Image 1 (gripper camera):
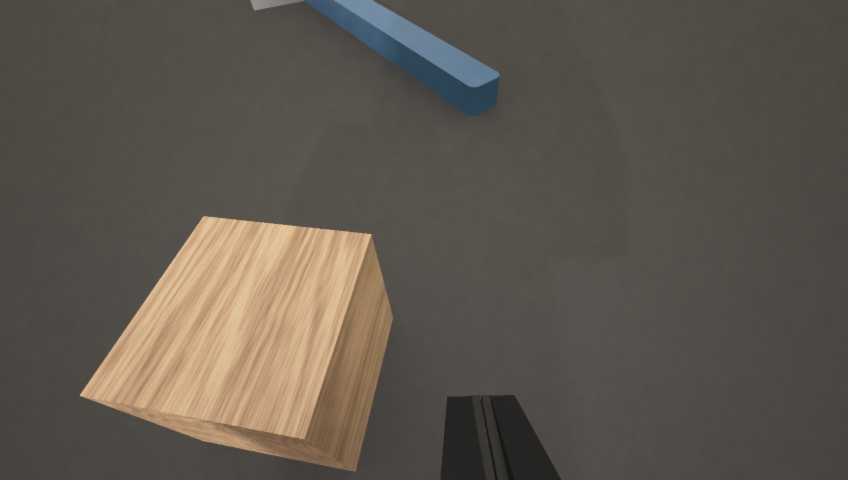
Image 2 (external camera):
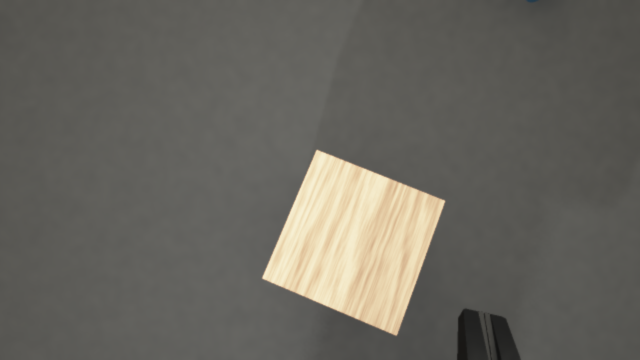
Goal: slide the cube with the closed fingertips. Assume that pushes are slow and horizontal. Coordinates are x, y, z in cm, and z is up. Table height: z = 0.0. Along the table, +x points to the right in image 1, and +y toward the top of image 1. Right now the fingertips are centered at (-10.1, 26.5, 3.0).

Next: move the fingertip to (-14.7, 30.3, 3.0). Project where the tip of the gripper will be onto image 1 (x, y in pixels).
(335, 287)

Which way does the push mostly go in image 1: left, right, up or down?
left

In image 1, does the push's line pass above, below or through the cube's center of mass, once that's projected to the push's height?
Above it

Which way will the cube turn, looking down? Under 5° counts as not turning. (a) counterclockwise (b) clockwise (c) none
a

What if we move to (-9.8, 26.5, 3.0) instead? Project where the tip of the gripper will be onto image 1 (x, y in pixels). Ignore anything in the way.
(490, 403)

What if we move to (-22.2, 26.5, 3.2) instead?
(51, 407)

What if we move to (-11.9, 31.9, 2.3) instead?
(417, 258)
